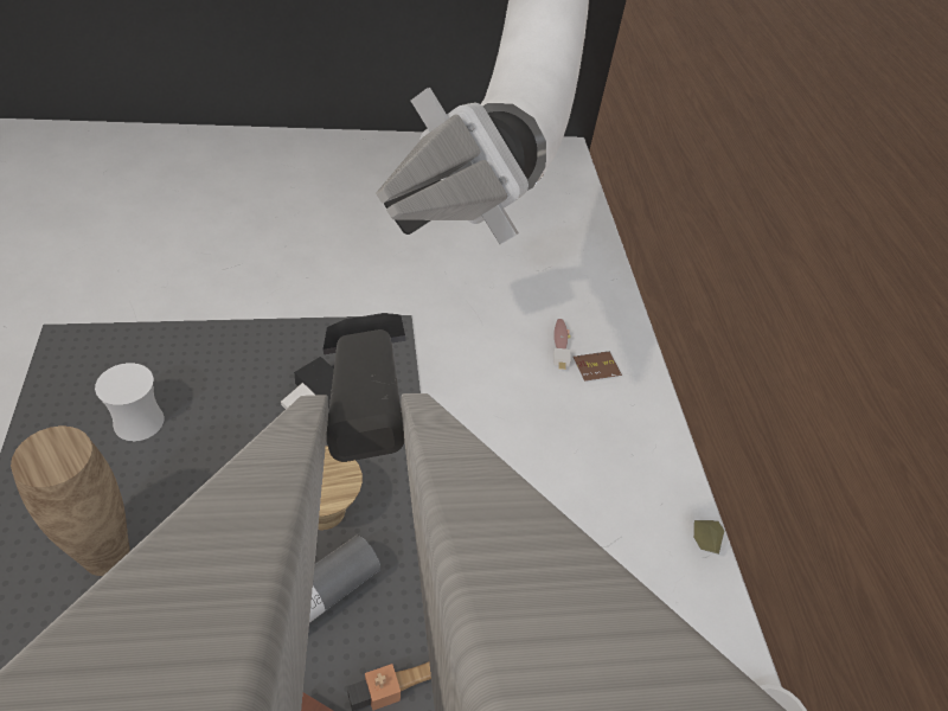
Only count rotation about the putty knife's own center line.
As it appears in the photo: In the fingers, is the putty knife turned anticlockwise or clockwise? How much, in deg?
10° anticlockwise
